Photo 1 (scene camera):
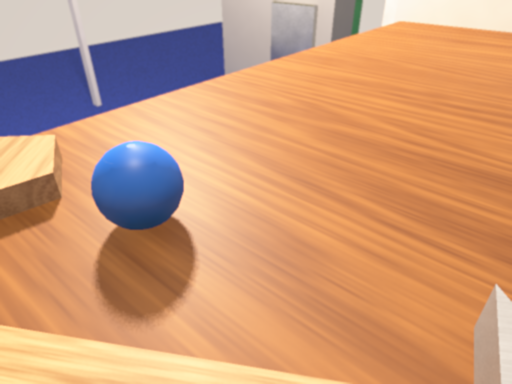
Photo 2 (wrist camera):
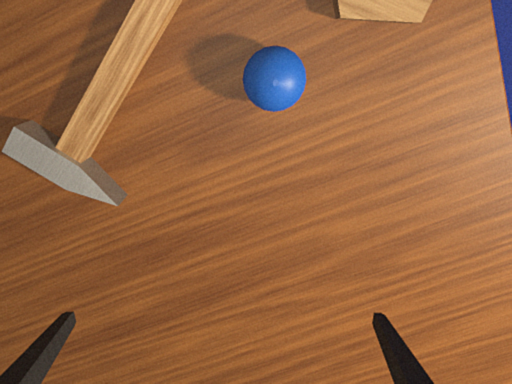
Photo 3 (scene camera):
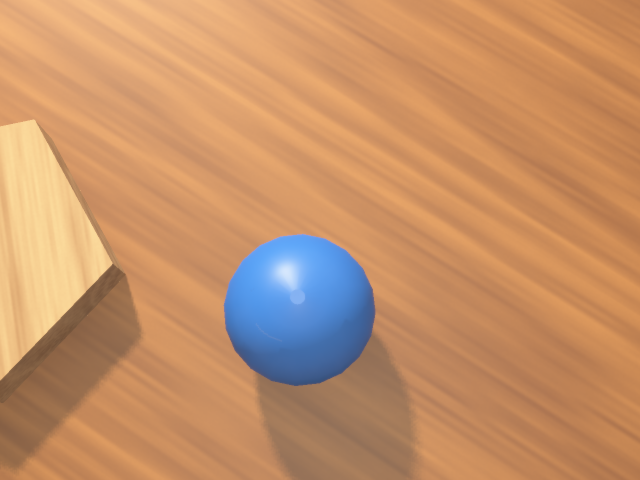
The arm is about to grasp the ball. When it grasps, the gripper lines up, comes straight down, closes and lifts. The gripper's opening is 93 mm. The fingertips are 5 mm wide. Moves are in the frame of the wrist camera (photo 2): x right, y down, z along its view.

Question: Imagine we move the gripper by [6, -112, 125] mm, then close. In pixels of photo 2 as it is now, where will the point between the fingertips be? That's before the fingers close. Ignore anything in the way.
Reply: [249, 81]

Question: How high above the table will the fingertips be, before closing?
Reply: 25 mm

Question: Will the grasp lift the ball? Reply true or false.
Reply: true

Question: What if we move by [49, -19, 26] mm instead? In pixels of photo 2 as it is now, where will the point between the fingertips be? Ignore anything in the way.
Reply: [358, 245]

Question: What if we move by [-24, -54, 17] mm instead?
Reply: [160, 151]

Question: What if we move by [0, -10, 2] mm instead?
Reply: [224, 283]

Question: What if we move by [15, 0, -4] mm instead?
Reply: [273, 320]

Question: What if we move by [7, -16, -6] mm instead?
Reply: [244, 270]

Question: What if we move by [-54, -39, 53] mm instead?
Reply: [117, 191]

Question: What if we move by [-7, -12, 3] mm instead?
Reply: [201, 275]

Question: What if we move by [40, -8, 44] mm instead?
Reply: [324, 263]
